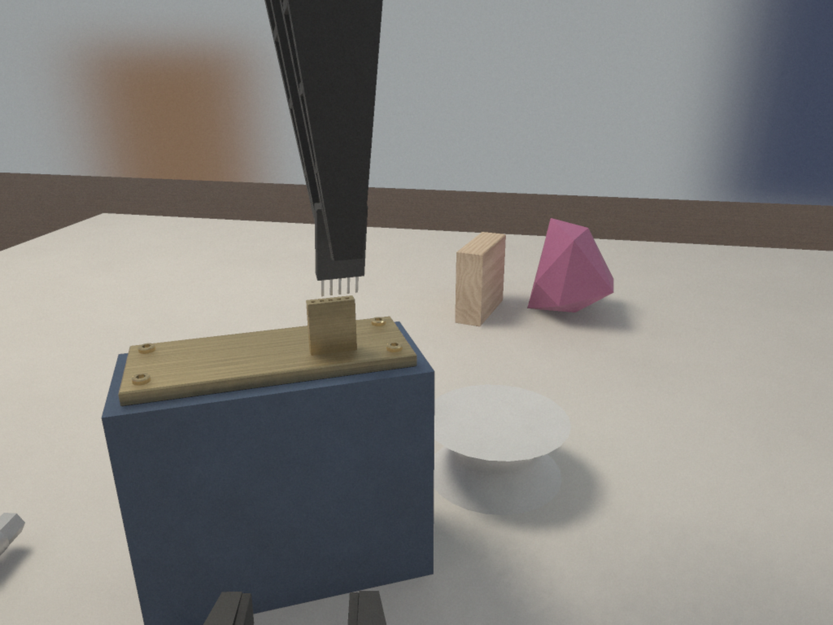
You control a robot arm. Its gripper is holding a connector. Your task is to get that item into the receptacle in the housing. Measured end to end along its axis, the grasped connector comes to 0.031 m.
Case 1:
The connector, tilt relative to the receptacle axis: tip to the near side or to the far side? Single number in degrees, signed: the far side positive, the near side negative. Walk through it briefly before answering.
If it were straight, the connector would be seen about 70° from end-on
It's seen about 49° from end-on
Its upper end leans 70 - 49 = 21° to the near side, so its tip points to the far side
So: +21

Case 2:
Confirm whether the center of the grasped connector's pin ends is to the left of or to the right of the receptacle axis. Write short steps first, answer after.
Tip at (339, 293), receptacle at (330, 299)
Gap along the axis ≈ 1.6 mm
Pushed straight in, it lands at (339, 298)
Its miss has a component of 9.4 px right
Scale that way ≈ 3.4 px/mm
Offset = 9.4 / 3.4 = 2.8 mm
So: Right

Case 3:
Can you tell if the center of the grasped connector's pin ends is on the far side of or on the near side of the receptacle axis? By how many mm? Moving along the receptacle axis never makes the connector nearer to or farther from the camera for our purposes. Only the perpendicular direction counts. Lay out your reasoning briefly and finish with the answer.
Tip at (339, 293), receptacle at (330, 299)
Gap along the axis ≈ 1.6 mm
Pushed straight in, it lands at (339, 298)
Its miss has a component of 0.6 px to the far side
Scale that way ≈ 1.2 px/mm
Offset = 0.6 / 1.2 = 0.5 mm
So: 0.5 mm to the far side

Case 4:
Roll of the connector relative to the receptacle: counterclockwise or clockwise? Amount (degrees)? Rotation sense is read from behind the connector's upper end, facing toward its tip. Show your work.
Across its tip, its midline runs from (321, 295) to (357, 291)
Matched to the receptacle, that would run from (321, 295) to (357, 291)
So it's rolled about 0°
So: 0 deg

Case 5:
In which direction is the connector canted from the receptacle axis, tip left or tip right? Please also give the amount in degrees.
3 deg left

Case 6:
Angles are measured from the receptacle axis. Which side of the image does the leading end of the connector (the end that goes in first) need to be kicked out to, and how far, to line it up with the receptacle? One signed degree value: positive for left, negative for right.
-3°
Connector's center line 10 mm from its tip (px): (340, 267)
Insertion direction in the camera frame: [0.00, 0.93, 0.37]
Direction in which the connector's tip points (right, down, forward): [-0.09, 0.74, 0.67]
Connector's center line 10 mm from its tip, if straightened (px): (338, 261)
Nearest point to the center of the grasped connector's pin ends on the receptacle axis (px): (330, 294)
